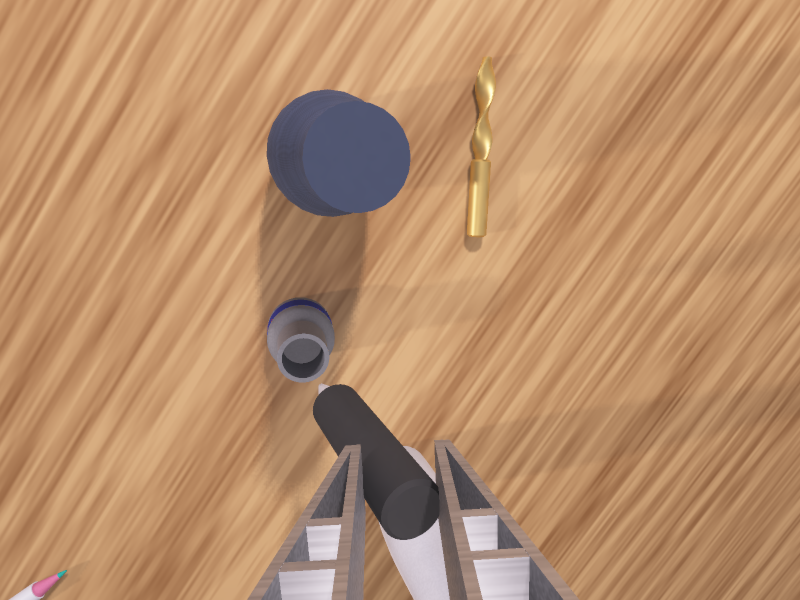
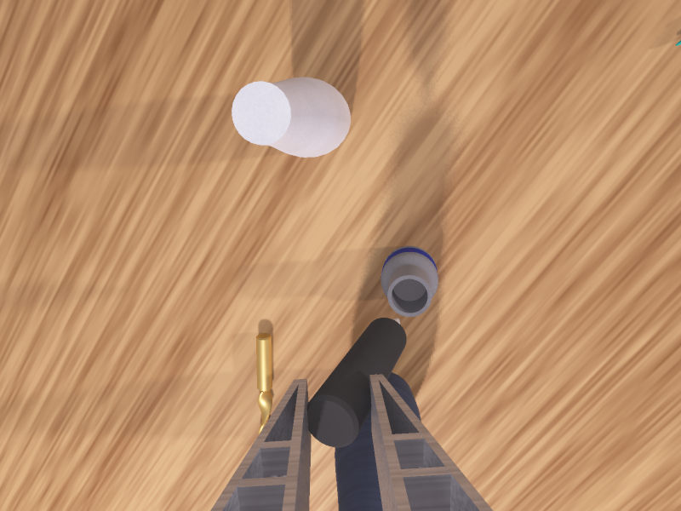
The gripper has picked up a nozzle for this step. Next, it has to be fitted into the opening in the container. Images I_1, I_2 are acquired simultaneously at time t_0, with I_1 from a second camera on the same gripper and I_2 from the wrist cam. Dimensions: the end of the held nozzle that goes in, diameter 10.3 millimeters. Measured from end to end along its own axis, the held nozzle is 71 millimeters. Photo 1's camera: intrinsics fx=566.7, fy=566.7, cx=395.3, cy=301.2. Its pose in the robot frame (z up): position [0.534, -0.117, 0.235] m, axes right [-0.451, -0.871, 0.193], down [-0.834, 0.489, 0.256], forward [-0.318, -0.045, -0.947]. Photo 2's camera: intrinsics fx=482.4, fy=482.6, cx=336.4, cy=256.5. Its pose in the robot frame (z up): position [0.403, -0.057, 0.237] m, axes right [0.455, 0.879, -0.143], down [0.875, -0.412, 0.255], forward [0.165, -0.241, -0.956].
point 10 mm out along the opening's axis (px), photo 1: (304, 368)
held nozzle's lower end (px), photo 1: (321, 386)
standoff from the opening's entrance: 27.5 mm
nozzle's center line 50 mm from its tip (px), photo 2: (355, 383)
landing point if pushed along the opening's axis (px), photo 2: (398, 296)
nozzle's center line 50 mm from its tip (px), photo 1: (378, 463)
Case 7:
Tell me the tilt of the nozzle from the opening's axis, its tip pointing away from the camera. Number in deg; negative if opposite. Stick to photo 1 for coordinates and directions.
-1.3
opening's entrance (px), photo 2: (409, 296)
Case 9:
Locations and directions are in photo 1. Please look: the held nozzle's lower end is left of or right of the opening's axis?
right
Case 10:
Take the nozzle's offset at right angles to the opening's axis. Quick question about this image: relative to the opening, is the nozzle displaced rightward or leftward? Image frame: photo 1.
It's displaced rightward.
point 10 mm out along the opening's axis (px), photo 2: (409, 304)
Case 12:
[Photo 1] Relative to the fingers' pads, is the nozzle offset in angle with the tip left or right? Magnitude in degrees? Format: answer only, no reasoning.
left, 21.8°
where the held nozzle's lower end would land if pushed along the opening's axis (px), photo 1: (316, 356)
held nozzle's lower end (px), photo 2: (397, 320)
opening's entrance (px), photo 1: (303, 358)
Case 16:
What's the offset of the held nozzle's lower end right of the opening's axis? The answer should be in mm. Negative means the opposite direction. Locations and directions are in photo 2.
-4.7
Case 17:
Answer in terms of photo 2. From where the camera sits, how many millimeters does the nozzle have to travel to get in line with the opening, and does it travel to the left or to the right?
4.7 mm, to the right
